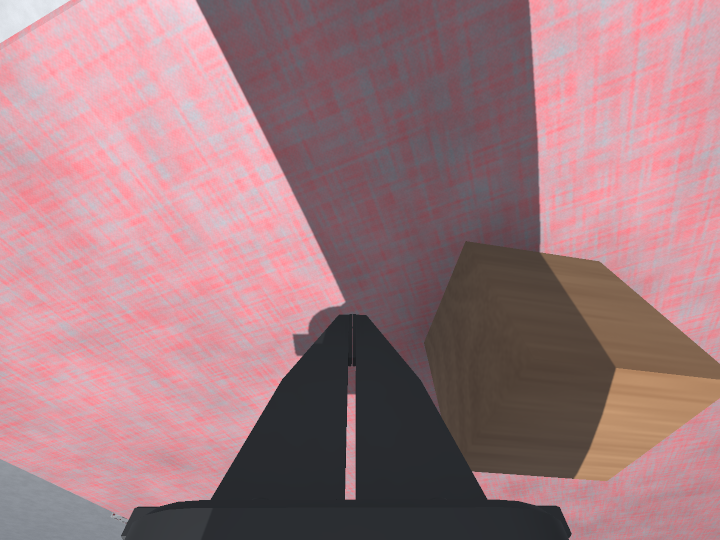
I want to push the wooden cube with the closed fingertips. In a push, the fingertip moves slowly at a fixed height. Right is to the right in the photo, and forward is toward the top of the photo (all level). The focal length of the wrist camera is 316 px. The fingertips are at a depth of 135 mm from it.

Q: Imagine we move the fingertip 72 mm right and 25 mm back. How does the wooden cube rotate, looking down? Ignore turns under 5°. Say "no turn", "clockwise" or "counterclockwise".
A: counterclockwise
